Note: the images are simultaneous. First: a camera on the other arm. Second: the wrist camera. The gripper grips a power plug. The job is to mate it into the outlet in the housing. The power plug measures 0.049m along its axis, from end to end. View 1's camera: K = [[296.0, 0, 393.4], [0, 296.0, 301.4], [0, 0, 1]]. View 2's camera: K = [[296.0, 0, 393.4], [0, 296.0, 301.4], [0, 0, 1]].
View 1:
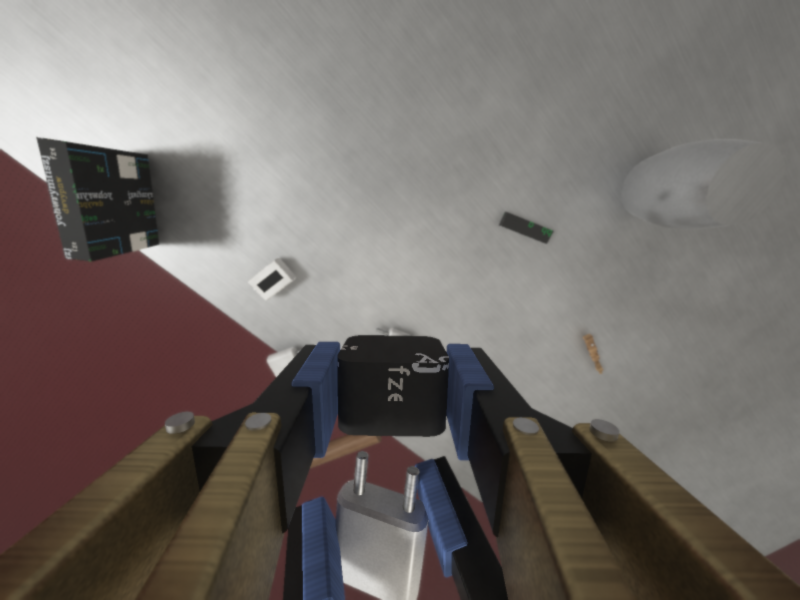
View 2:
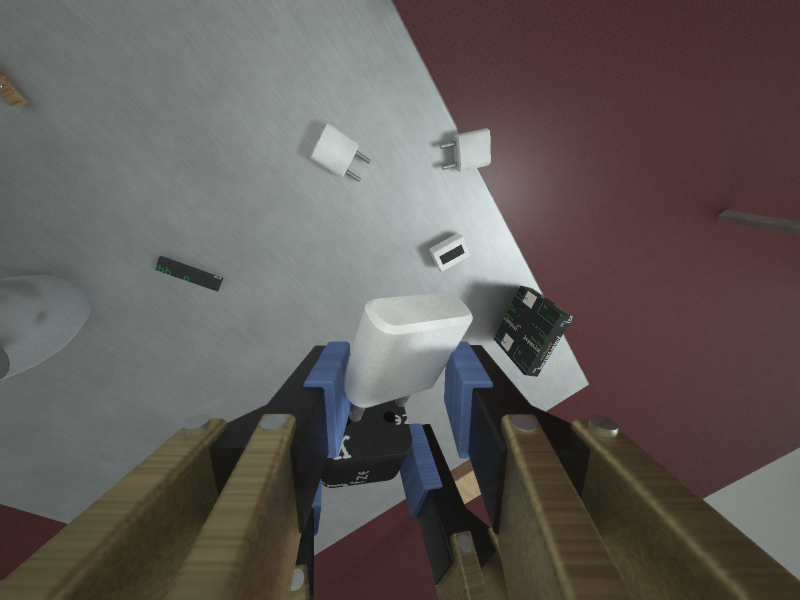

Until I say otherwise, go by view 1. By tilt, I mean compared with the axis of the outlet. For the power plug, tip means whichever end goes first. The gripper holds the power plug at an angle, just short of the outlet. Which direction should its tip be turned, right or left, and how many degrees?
Left, 5 degrees
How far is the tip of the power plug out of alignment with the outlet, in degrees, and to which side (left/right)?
5 degrees, right
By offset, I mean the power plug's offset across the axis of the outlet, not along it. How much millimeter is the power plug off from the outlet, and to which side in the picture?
1 mm to the left
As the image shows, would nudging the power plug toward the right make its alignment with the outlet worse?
No
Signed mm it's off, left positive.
1 mm
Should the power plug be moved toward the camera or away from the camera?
away from the camera
